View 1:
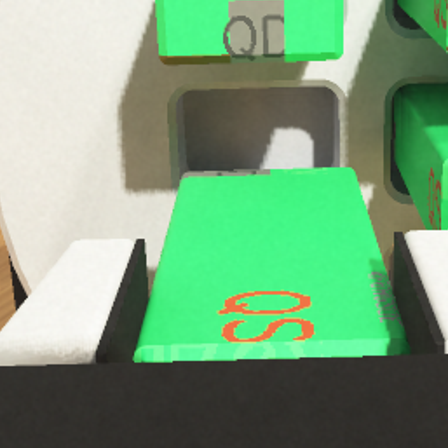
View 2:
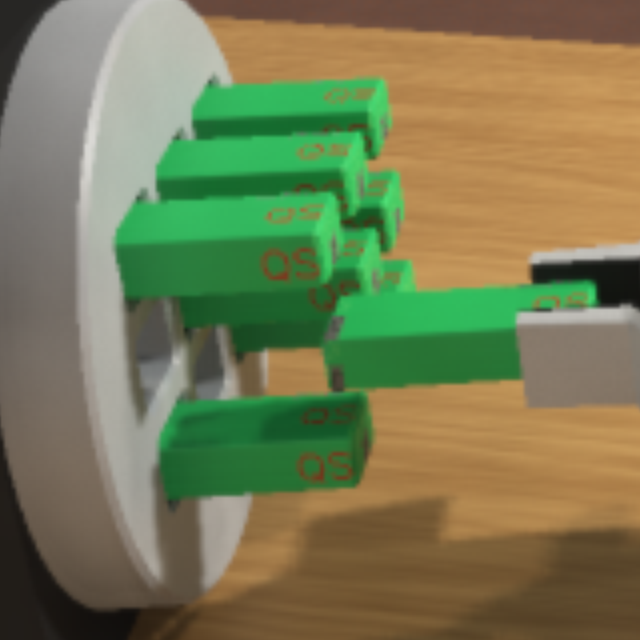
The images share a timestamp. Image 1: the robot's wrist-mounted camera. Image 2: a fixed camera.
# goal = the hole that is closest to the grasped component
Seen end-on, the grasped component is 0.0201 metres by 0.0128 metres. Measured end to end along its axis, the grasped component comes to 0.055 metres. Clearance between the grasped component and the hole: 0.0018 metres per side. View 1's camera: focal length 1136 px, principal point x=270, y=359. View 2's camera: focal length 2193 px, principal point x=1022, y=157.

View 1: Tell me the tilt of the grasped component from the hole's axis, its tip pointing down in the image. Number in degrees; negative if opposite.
0.1
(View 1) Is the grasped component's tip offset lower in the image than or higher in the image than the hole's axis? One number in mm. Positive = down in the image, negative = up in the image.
1.1
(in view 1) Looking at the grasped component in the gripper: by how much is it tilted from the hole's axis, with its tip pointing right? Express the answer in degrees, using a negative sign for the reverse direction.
-0.2
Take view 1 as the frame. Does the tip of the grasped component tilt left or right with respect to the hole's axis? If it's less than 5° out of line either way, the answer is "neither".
neither
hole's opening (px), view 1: x=258, y=146
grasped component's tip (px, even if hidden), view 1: x=269, y=220
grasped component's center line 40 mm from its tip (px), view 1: x=272, y=350
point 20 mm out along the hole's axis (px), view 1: x=257, y=180
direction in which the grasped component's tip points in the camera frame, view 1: [-0.01, -0.39, 0.92]
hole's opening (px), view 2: x=158, y=352
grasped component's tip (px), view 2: x=332, y=343
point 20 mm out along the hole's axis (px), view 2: x=256, y=346
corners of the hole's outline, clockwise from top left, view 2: x=166, y=290, x=179, y=358, x=150, y=415, x=136, y=345
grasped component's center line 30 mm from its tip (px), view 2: x=477, y=334
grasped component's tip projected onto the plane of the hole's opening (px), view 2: x=161, y=353
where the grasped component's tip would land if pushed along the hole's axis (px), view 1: x=268, y=153
